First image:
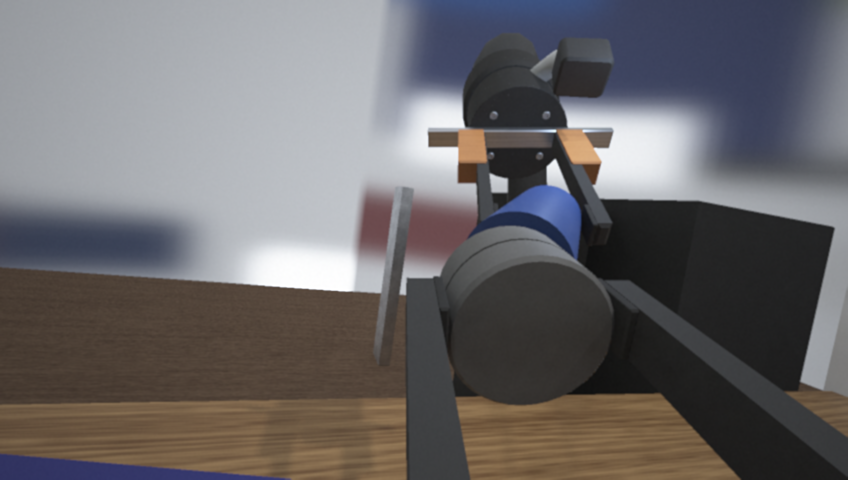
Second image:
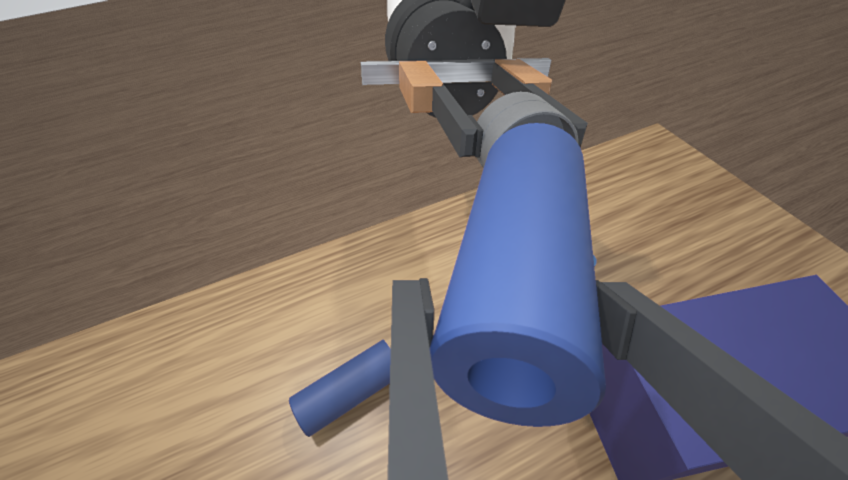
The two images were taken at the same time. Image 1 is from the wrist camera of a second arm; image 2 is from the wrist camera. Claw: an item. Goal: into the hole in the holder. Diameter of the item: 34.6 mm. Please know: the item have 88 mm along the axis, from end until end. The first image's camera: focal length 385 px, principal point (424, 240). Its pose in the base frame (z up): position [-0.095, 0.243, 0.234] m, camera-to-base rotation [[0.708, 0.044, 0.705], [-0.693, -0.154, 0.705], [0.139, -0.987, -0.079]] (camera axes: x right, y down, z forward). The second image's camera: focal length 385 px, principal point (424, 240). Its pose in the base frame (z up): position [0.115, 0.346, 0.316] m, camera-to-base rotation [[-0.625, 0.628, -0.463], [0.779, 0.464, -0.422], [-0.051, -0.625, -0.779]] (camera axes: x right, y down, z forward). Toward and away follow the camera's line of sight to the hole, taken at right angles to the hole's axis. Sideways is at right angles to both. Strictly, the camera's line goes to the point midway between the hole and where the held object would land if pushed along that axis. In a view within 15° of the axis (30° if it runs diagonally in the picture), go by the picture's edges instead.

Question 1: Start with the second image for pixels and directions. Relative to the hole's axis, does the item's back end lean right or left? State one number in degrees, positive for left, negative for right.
20
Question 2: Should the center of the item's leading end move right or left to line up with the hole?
right
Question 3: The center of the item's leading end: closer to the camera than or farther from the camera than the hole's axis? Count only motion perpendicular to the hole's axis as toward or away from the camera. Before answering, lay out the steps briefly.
The second image: tip at (533, 168), hole at (533, 157)
The first image: tip at (515, 267), hole at (504, 290)
Let g be the gap along the axis, d the offset away from the second image's camera, and s the offset to the right in the second image
s ≈ -2.9 mm
In the second image it looks 2.7 mm out along the axis: 0.6 g + 0.8 d + 0.01 s = 2.7
In the first image it looks 6.5 mm across the axis (right is positive): -0.98 d - 0.2 s = 6.5
Solving: g = 12.6 mm, d = -6.0 mm
Answer: closer
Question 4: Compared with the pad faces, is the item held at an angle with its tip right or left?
right
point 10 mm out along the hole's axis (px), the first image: (496, 276)
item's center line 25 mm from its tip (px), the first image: (526, 247)
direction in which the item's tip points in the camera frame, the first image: [-0.39, 0.22, -0.90]
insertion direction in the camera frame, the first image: [0.05, 0.30, -0.95]
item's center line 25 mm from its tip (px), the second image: (528, 207)
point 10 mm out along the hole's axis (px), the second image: (544, 169)
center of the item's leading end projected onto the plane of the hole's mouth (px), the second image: (519, 153)
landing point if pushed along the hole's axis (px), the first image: (527, 283)
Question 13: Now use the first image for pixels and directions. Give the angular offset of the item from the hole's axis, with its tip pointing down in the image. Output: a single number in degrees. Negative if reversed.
-4
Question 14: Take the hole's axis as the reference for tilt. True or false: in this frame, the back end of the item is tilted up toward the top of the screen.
False
